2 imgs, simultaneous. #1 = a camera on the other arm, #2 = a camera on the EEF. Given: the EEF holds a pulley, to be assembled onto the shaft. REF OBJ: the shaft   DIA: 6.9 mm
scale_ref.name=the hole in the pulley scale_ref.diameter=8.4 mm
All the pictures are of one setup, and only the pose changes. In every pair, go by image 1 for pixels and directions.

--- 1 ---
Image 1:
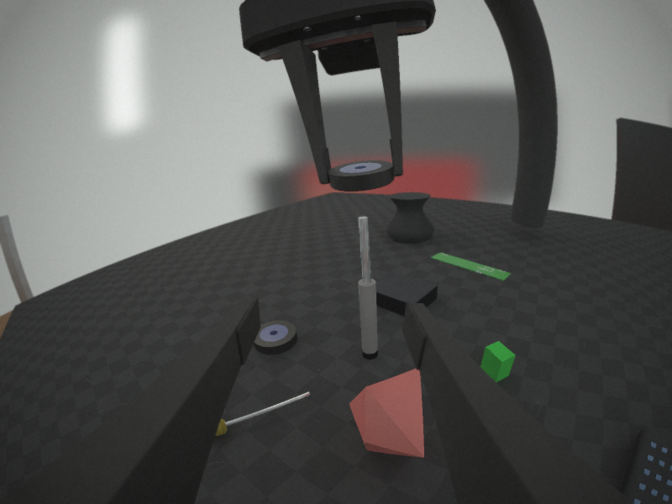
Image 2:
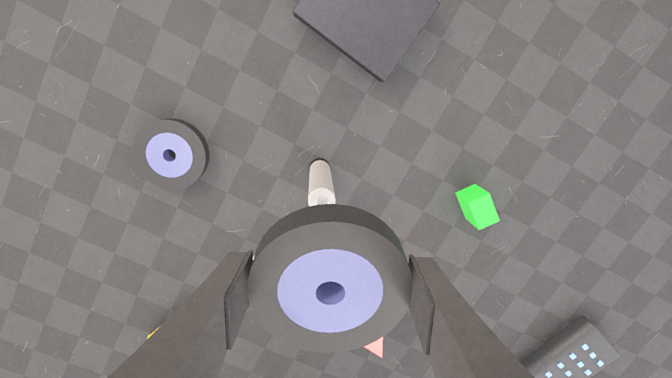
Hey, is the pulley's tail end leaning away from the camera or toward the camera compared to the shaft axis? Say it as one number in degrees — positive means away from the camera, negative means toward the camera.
-9

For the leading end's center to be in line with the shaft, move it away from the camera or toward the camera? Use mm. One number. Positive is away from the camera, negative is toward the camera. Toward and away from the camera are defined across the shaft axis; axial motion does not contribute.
-3.1
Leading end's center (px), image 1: (362, 181)
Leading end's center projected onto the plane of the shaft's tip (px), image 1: (364, 216)

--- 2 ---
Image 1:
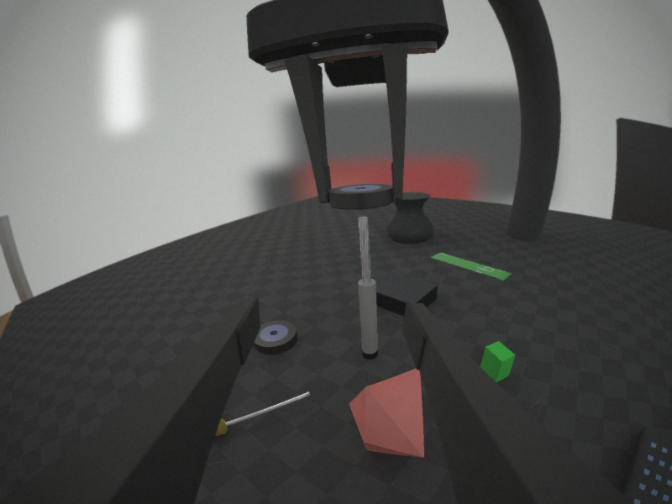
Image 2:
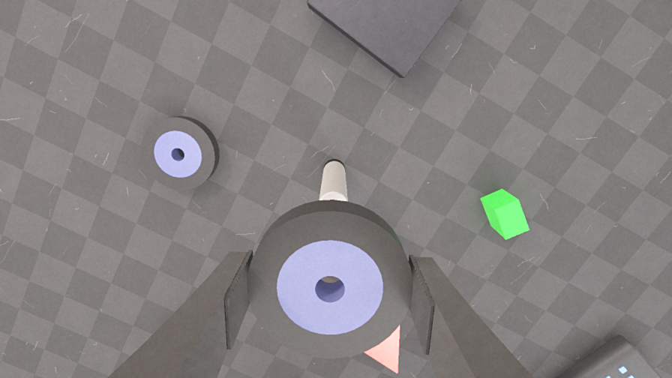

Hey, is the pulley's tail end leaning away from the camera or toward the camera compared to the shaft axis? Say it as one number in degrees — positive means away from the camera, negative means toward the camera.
0

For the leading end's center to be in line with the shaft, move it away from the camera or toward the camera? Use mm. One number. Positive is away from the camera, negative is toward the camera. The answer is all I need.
-0.5
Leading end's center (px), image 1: (361, 202)
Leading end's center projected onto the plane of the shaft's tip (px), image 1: (362, 217)

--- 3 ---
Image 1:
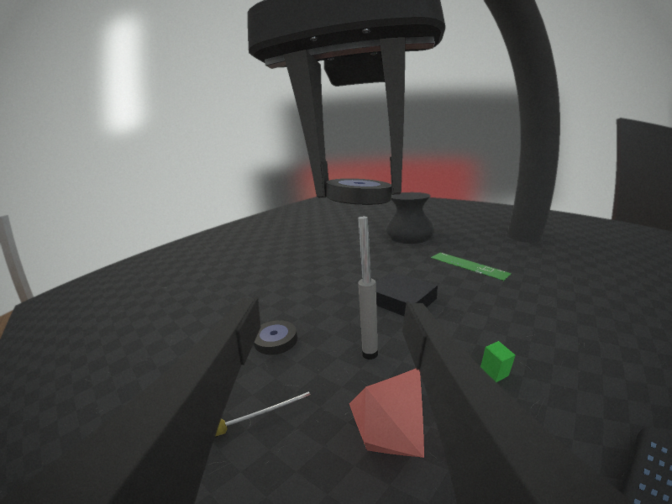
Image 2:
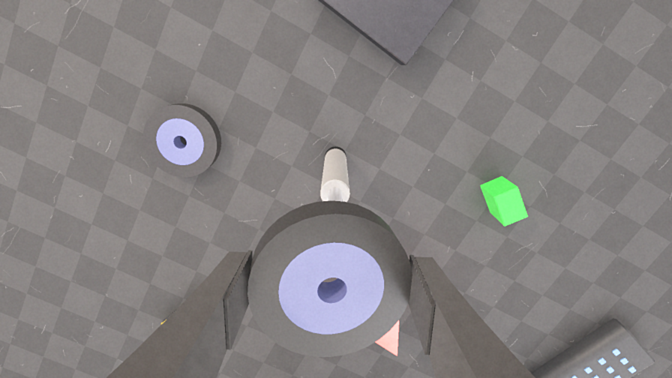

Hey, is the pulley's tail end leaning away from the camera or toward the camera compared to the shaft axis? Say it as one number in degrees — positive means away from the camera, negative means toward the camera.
-2

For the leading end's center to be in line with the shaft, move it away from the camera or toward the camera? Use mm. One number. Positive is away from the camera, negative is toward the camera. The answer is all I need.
1.3
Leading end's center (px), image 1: (358, 197)
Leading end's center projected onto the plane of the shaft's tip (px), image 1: (360, 218)

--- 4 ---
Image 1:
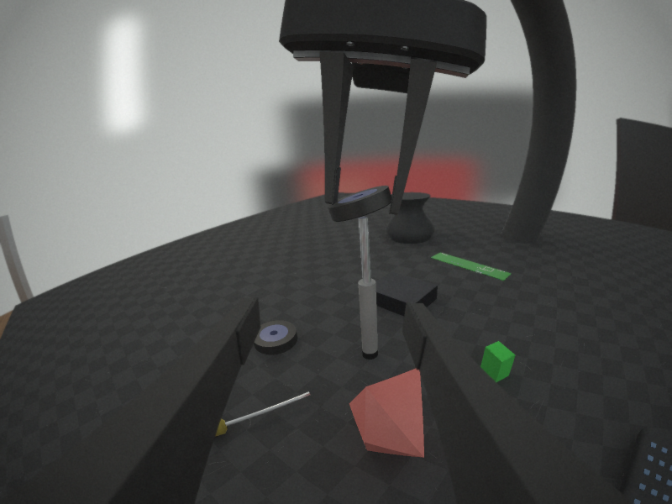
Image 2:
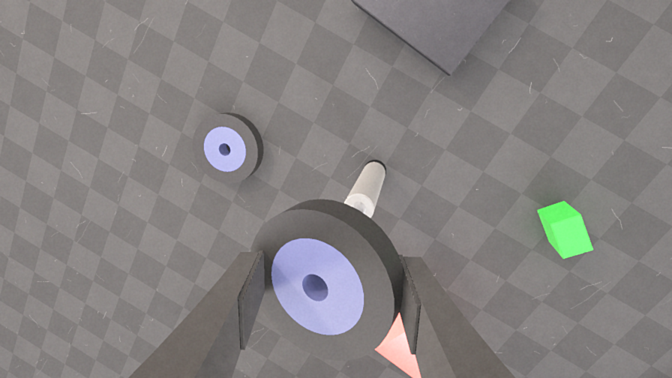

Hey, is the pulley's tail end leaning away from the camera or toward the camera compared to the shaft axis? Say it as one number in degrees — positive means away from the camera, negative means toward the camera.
2

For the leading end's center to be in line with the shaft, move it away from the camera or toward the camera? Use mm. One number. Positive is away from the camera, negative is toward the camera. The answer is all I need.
0.4
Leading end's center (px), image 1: (362, 209)
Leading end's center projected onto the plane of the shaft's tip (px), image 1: (363, 217)

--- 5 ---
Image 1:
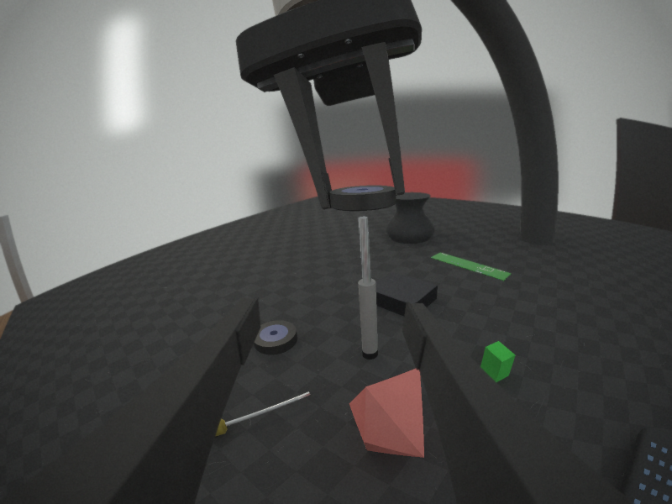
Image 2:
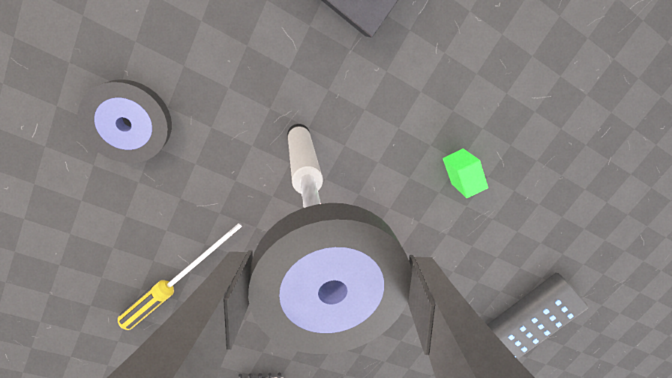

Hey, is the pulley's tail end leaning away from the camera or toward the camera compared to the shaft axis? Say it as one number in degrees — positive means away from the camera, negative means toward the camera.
1

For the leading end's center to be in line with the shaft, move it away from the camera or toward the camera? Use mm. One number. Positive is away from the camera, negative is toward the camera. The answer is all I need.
3.3
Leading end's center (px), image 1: (363, 204)
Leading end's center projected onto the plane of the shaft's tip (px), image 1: (364, 218)
